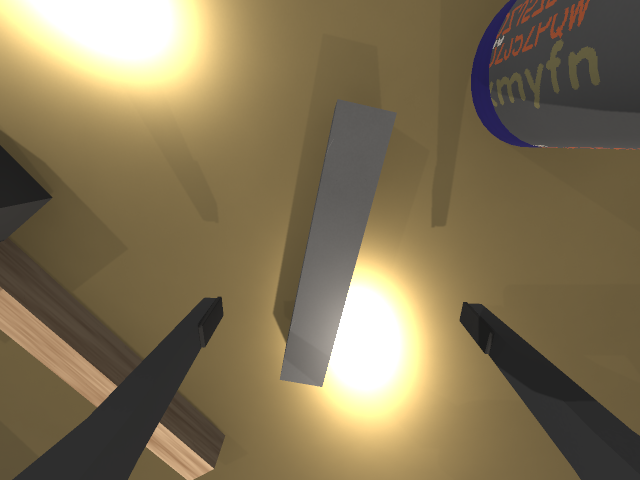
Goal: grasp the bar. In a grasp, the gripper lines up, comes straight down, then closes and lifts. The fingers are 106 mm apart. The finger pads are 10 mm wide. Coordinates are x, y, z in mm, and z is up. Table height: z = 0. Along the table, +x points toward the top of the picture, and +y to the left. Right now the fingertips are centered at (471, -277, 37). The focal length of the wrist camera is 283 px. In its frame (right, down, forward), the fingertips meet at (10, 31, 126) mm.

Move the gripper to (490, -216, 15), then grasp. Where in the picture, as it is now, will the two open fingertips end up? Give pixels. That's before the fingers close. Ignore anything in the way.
(112, 247) and (324, 251)

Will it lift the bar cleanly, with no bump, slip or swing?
No.
